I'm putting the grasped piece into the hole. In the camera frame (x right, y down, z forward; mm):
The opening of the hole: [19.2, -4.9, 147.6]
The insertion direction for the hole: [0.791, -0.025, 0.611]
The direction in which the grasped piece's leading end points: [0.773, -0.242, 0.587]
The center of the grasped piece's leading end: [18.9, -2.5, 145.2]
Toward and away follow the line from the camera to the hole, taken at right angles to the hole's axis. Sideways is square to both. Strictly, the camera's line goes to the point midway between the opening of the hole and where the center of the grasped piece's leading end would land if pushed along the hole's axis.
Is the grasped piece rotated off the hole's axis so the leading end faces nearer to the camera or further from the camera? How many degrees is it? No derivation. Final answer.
0°

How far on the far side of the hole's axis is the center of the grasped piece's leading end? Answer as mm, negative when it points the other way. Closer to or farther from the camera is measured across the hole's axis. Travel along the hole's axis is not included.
-1.8

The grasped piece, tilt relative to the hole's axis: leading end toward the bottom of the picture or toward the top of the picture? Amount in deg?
13° up

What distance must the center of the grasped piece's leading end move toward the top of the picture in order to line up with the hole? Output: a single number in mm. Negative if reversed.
+2.4
